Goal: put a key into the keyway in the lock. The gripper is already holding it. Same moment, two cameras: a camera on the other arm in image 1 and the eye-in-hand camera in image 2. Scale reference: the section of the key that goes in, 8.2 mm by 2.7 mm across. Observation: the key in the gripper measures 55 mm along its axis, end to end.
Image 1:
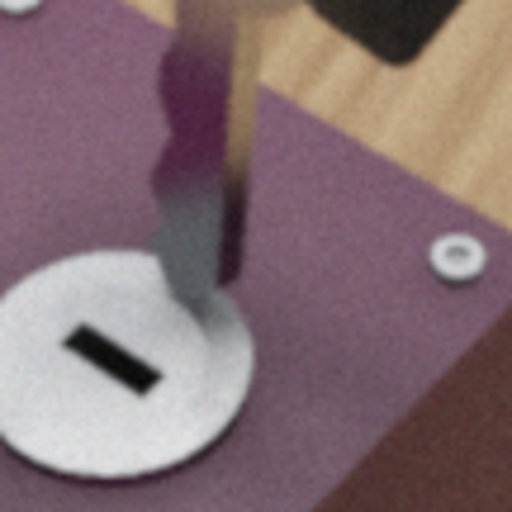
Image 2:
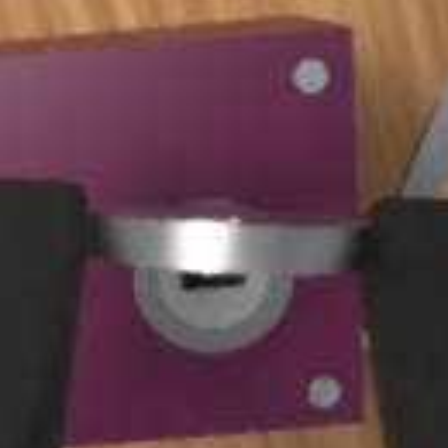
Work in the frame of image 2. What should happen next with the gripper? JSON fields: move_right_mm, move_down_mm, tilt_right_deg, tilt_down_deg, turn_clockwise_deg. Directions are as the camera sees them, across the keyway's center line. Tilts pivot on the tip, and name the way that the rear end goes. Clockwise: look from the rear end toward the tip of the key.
{"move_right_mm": 0.7, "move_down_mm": 8.9, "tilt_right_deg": 2, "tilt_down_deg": 9, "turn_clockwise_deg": -8}
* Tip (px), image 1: (189, 284)
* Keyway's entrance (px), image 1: (112, 360)
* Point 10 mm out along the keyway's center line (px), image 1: (104, 277)
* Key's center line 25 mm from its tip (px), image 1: (207, 31)
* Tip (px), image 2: (209, 211)
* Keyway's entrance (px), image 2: (213, 277)
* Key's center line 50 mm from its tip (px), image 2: (230, 243)
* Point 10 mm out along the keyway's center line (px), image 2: (218, 299)
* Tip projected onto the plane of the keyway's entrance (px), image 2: (209, 210)
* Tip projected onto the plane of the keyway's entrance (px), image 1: (189, 288)
